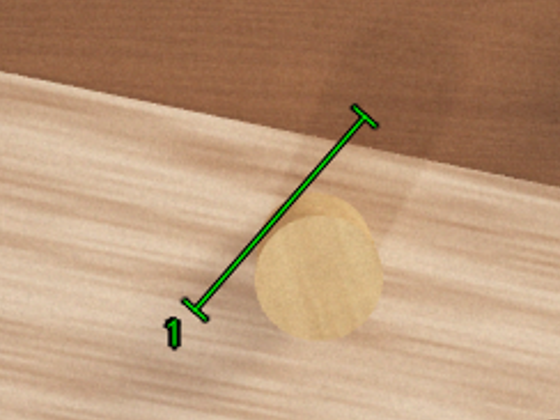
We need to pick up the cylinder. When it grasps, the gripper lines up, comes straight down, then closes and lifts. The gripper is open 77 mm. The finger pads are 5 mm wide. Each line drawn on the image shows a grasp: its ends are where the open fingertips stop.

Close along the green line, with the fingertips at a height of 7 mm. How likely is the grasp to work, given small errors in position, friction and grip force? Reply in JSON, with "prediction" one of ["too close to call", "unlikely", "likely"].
{"prediction": "unlikely"}
